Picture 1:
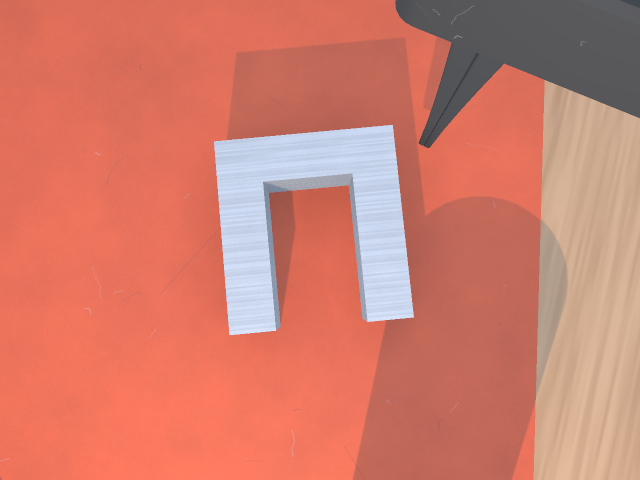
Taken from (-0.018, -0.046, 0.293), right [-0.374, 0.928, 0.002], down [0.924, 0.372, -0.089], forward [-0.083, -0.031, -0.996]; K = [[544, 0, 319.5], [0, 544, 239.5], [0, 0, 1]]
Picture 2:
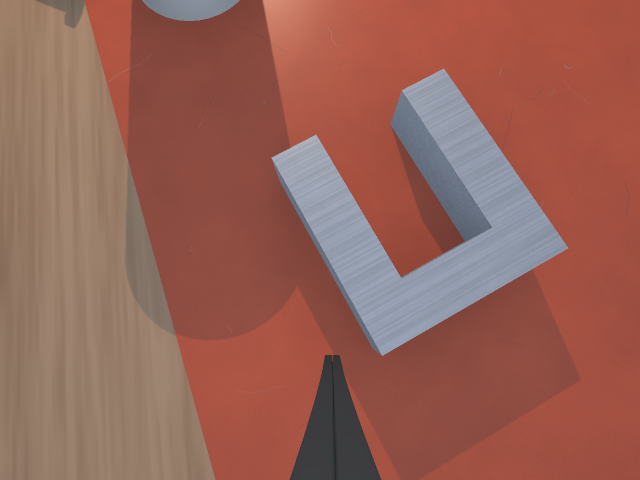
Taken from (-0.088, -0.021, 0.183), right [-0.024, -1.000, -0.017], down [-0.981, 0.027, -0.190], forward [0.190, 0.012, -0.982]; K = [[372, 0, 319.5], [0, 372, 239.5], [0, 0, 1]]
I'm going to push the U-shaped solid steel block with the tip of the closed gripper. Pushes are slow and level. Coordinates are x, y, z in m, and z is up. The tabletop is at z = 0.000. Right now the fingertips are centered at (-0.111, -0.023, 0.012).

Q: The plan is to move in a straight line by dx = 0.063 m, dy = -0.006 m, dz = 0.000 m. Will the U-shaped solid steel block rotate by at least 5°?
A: Yes.
